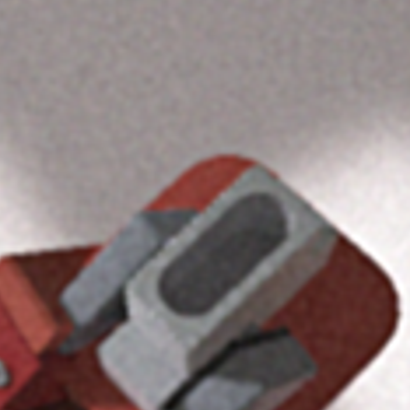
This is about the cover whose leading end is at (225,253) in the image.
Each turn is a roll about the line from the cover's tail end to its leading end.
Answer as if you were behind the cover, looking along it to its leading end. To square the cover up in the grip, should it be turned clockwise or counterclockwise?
Counterclockwise
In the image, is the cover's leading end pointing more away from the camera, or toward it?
Toward
